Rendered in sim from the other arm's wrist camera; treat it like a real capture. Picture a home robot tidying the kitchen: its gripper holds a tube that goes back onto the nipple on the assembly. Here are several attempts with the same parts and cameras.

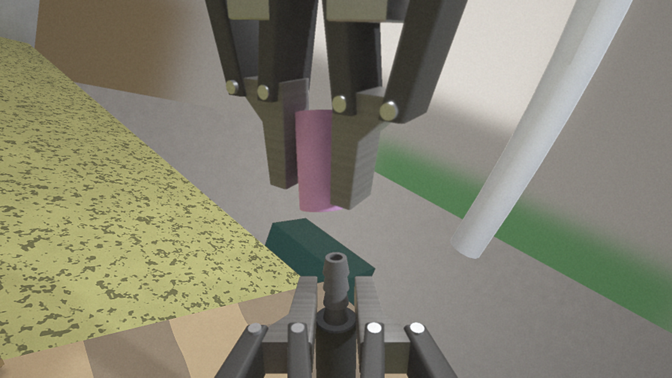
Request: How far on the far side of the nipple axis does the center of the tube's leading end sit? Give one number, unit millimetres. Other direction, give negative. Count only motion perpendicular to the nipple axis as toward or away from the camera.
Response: -8.2
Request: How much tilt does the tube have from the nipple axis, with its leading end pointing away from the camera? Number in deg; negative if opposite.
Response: -12
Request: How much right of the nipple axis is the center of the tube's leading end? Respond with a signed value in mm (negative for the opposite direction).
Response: -5.2
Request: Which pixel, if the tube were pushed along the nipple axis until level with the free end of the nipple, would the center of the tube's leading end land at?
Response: (322, 268)

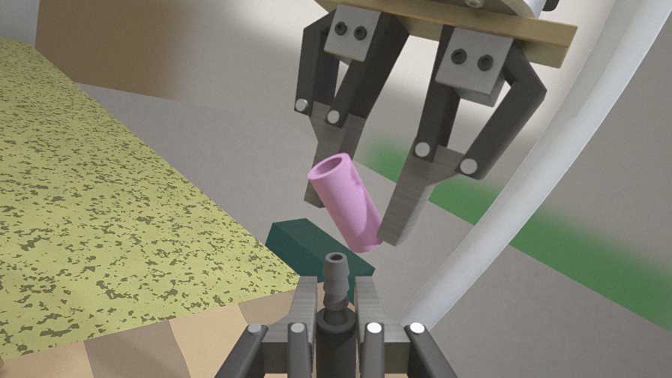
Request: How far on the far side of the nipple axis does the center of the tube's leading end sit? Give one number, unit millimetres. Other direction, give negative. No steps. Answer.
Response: -2.4
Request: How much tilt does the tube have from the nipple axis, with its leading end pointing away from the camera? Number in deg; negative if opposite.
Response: 9
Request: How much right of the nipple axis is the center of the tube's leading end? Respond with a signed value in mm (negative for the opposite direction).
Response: 12.7
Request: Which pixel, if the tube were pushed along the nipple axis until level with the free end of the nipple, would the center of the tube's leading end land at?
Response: (367, 261)

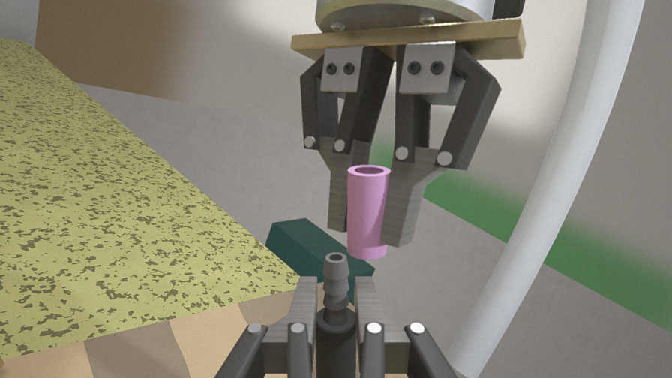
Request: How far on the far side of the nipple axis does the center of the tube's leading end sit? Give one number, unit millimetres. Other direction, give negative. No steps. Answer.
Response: 3.8
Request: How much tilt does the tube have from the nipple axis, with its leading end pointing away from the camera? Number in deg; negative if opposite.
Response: 0
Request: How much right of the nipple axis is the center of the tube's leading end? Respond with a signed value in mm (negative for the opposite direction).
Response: 12.5
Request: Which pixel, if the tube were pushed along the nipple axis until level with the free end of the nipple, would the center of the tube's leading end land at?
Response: (366, 253)

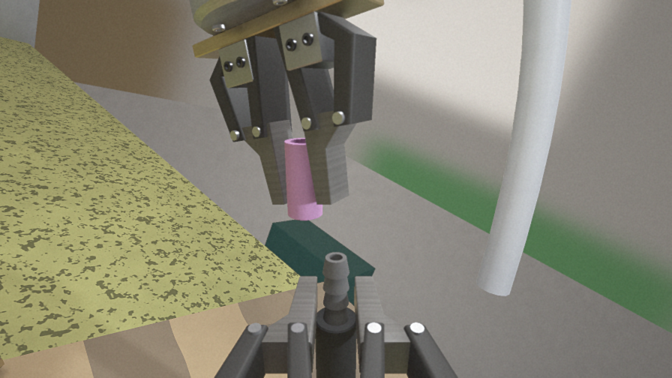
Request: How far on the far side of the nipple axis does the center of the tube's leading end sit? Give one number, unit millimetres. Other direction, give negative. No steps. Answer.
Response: 26.0
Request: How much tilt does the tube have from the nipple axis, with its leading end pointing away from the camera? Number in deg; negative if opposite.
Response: 0
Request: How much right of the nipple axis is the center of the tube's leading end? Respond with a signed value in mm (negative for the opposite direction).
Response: -13.0
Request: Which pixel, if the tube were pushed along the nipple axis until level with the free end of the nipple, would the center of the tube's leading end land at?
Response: (305, 230)

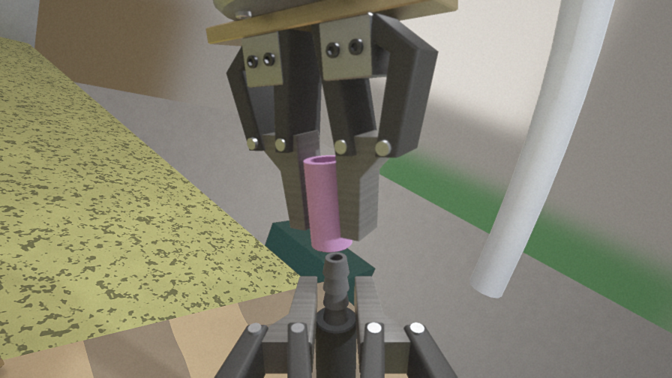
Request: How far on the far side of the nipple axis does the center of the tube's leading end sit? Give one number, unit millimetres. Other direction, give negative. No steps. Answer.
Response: -0.1
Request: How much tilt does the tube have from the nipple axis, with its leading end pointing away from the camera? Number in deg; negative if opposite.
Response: -2
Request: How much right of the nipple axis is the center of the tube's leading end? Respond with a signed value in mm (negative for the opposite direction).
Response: -1.6
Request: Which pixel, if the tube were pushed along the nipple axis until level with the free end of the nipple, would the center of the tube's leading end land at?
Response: (331, 257)

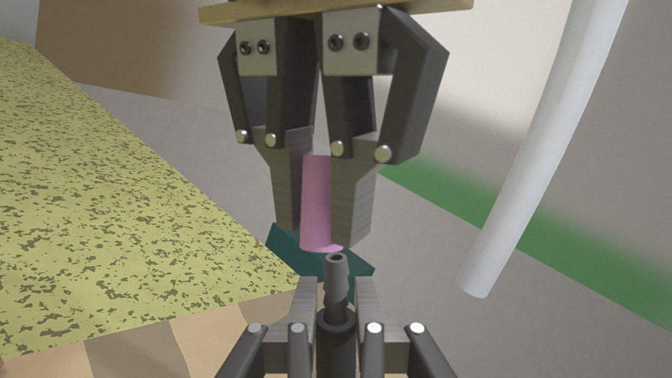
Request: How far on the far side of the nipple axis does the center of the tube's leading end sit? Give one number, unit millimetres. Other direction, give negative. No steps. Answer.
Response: -8.6
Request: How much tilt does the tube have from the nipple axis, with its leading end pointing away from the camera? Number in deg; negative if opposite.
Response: -14
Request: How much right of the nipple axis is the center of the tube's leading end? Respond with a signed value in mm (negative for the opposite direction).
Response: -5.7
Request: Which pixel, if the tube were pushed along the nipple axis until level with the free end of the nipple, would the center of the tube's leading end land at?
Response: (321, 268)

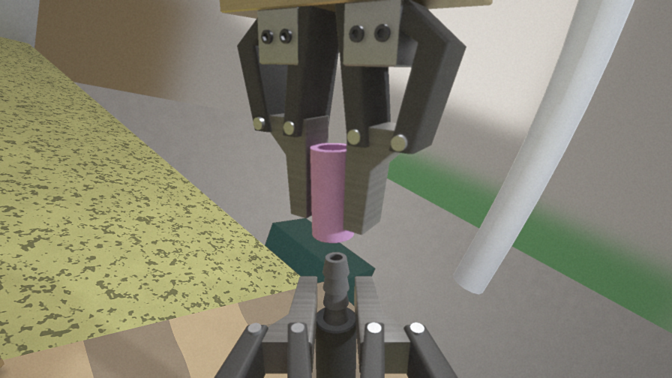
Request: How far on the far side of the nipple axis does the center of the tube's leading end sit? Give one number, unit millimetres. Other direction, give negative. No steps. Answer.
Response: -2.0
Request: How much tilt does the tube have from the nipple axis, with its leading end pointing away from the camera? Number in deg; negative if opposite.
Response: 0
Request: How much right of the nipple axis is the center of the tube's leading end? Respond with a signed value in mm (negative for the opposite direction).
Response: -1.1
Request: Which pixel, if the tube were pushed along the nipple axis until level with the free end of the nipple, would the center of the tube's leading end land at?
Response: (333, 259)

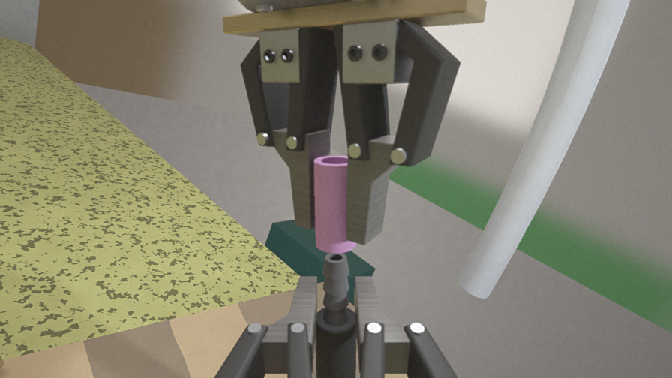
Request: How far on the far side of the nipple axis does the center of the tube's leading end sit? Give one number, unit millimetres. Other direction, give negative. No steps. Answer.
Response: 0.0
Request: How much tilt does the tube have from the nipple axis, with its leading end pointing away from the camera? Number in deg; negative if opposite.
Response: 0
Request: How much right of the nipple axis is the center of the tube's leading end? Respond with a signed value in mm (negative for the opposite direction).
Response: 0.0
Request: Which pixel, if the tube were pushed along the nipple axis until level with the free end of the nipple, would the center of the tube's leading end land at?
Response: (335, 257)
